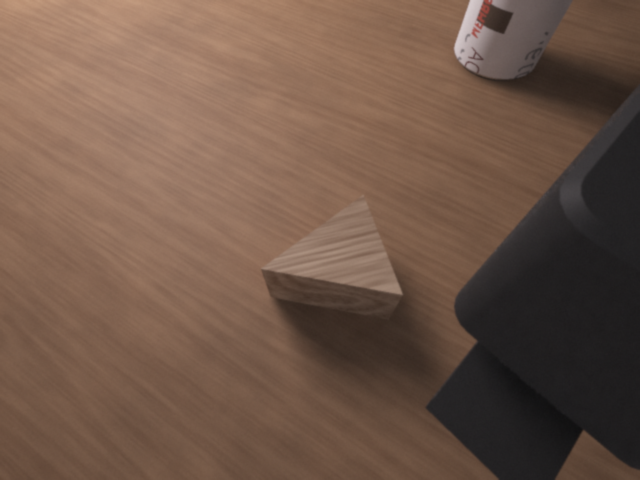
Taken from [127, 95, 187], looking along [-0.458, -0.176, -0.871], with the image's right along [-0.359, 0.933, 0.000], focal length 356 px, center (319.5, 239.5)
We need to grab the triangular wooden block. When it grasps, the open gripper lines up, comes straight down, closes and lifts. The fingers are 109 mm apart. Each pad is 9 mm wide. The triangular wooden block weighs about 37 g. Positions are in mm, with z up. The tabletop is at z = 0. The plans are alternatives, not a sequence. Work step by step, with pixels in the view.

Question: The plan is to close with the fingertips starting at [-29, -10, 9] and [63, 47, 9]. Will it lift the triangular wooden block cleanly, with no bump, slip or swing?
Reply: Open fingertips: [259, 133] and [280, 277]
Their height above the table: 9 mm
Way in: a finger hits the triangular wooden block at [281, 254].
Answer: No.

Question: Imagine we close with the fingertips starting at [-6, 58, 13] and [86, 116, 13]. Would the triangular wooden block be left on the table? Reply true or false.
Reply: Open fingertips: [341, 183] and [394, 364]
Their height above the table: 13 mm
Way in: clear.
The fingers overlap it by 24 mm from their tips.
Width at the pads: 55 mm
Once gripped, the pads press on it head-on.
Weight: about 37 g
Center of mass: [340, 266], 17 mm horizontally from the middle of where it's gripped
The pads can hold that.
Answer: false
